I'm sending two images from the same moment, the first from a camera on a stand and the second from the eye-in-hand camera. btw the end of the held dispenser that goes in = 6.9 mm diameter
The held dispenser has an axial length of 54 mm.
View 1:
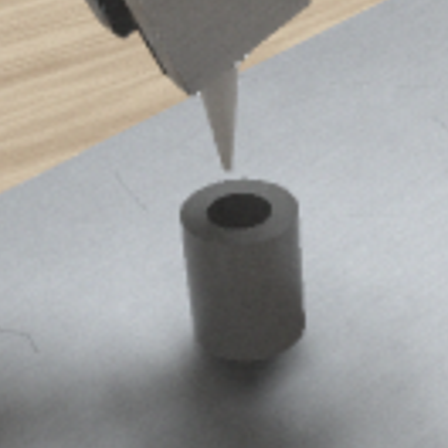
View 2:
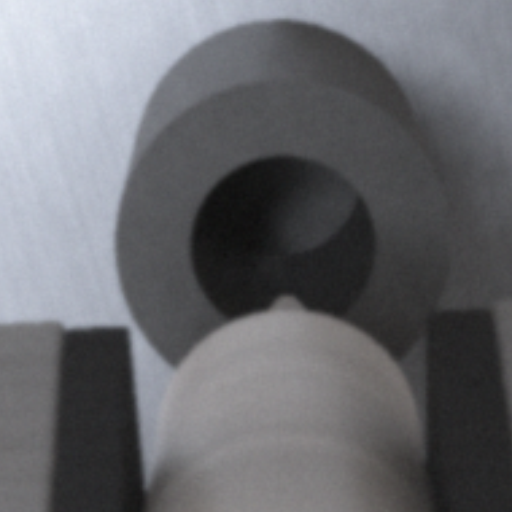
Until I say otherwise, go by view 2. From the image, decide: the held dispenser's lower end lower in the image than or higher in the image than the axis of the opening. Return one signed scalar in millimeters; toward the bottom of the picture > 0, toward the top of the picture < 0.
1
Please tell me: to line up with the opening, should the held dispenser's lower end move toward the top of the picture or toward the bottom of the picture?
Up
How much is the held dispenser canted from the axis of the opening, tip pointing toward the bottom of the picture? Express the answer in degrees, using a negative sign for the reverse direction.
-0.9
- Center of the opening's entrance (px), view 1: (239,210)
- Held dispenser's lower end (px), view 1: (227,169)
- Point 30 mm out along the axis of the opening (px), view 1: (222,17)
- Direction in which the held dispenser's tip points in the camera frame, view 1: [0.04, 0.74, 0.67]
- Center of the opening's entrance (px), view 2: (283,247)
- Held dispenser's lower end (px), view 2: (287,309)
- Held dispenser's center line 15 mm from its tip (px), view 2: (287,409)
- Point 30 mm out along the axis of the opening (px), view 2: (294,431)
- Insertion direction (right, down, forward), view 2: [0.00, -0.32, 0.95]
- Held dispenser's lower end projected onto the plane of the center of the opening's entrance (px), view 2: (284,271)
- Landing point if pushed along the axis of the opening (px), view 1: (231,213)
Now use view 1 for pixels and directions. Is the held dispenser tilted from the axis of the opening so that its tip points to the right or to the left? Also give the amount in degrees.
Right, 1.2°
